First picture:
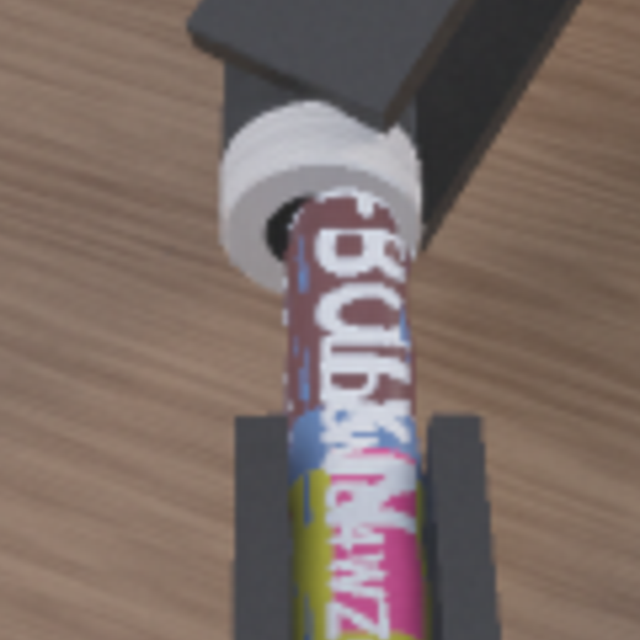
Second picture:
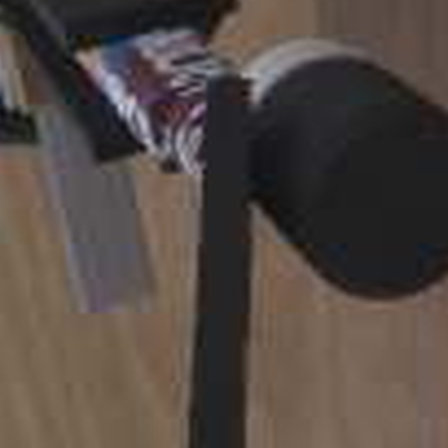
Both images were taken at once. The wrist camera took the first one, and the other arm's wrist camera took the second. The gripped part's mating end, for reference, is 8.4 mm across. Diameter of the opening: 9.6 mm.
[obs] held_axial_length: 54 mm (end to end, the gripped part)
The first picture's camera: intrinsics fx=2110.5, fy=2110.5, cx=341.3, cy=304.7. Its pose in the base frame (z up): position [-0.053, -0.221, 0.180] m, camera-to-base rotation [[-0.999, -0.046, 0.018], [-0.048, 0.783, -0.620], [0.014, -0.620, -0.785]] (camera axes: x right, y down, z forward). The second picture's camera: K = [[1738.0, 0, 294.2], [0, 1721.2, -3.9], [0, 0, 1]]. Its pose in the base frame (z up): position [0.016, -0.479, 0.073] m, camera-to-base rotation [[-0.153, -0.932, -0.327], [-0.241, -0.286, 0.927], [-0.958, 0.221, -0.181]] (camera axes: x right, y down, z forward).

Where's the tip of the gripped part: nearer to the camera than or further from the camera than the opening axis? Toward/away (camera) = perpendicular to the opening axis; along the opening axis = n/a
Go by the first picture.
nearer
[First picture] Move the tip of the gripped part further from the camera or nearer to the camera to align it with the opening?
further
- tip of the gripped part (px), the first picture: (344, 225)
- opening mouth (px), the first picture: (321, 234)
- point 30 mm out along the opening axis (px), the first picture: (329, 526)
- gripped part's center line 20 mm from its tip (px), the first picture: (351, 422)
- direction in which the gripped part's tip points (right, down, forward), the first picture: [-0.02, -0.74, 0.67]
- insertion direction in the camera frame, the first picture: [-0.03, -0.74, 0.67]
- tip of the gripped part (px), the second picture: (223, 143)
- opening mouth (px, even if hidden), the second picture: (308, 125)
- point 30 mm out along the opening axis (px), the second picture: (224, 50)
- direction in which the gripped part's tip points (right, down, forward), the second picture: [0.30, 0.20, -0.93]
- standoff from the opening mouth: 5.8 mm
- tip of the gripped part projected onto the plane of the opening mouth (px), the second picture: (239, 161)
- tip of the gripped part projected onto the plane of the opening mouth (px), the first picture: (342, 174)
